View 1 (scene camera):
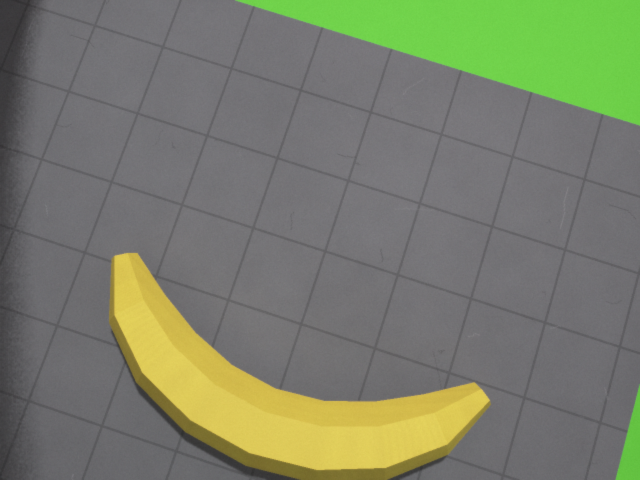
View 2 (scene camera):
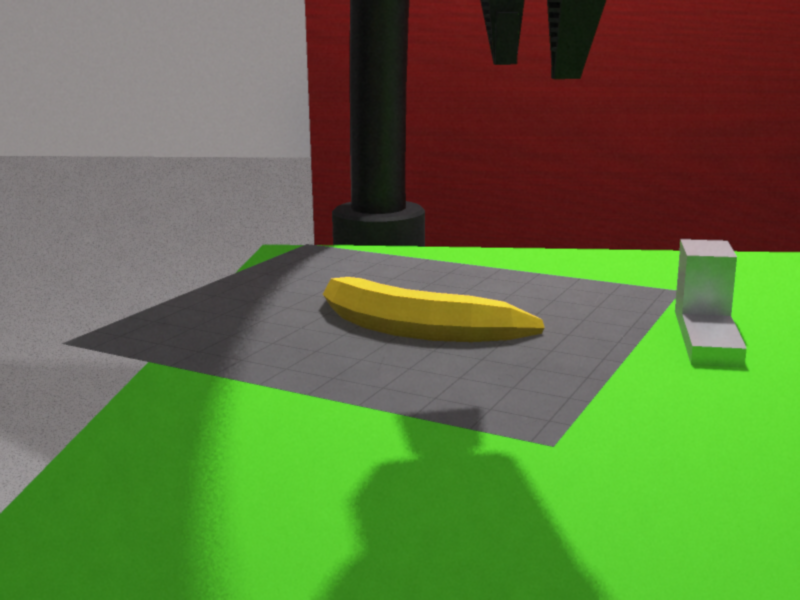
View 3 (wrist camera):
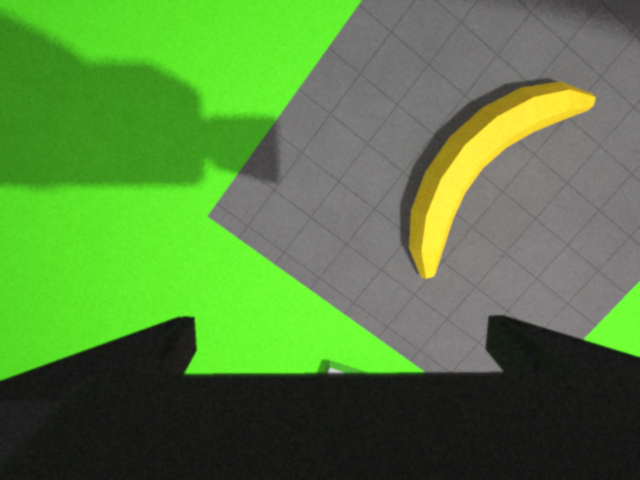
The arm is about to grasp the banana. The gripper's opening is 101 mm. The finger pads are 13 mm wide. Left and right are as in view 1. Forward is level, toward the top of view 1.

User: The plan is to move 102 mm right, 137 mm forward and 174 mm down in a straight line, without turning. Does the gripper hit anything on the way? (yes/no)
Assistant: yes
